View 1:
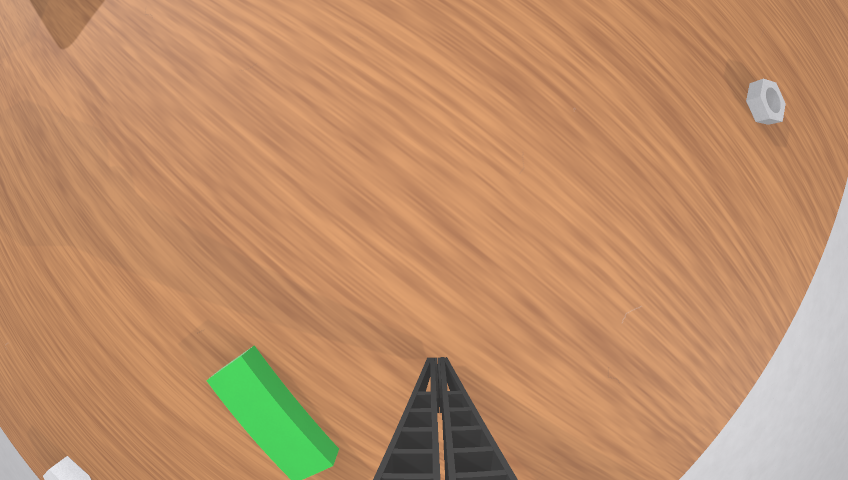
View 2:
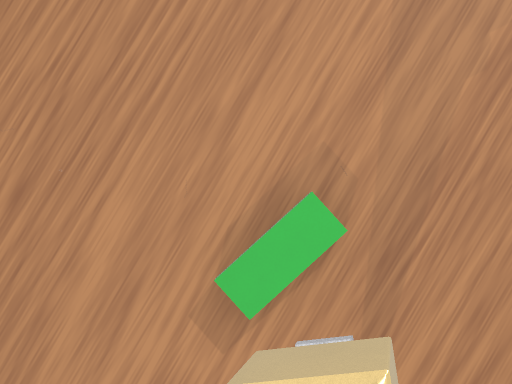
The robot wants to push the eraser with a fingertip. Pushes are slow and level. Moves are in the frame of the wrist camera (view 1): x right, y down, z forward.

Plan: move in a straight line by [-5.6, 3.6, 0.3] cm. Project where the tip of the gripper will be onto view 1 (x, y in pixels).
[295, 440]

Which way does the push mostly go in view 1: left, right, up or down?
left

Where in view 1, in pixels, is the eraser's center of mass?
[273, 417]

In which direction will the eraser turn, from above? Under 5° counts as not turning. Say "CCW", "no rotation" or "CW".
CW
